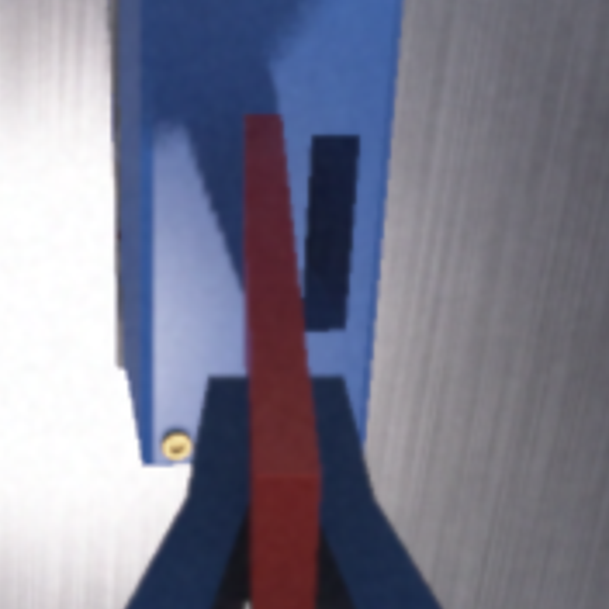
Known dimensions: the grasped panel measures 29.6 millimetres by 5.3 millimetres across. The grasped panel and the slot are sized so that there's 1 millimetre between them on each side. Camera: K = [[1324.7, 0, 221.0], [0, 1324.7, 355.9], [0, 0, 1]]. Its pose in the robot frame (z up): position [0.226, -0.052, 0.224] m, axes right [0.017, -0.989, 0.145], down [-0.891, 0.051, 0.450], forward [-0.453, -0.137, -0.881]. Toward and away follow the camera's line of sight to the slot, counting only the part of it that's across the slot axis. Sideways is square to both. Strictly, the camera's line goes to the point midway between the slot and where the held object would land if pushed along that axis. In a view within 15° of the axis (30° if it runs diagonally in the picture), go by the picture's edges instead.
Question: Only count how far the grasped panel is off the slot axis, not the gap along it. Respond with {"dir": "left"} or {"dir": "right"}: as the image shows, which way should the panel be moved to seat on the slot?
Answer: {"dir": "right"}
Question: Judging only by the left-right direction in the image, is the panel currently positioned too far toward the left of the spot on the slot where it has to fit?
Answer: Yes
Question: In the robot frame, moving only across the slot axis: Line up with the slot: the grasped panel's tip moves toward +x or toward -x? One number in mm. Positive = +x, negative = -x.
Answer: -5.2
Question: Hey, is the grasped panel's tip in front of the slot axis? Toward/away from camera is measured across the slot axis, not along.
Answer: Yes
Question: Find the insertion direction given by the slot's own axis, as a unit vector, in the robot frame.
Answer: [0.00, 0.00, -1.00]
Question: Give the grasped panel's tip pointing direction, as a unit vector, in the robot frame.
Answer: [0.02, -0.15, -0.99]
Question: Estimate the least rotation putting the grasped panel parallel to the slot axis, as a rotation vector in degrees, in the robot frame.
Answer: [9, 1, 0]
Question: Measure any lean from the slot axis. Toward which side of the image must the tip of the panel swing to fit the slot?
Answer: Left
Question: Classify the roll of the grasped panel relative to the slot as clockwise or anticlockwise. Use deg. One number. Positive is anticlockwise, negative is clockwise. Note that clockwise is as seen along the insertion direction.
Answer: 2
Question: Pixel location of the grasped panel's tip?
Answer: (262, 211)
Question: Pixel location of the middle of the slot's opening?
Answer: (329, 236)
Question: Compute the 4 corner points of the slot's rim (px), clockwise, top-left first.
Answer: (311, 135), (360, 134), (346, 330), (299, 332)
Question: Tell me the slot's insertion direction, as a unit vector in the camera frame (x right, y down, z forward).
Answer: [-0.15, -0.45, 0.88]
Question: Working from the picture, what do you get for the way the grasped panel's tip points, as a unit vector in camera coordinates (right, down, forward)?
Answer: [0.01, -0.47, 0.88]
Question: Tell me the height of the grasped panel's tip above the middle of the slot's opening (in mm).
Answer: 2.1 mm
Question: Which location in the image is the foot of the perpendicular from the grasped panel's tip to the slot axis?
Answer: (332, 242)
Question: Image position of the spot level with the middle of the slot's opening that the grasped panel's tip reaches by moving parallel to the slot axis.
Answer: (259, 206)
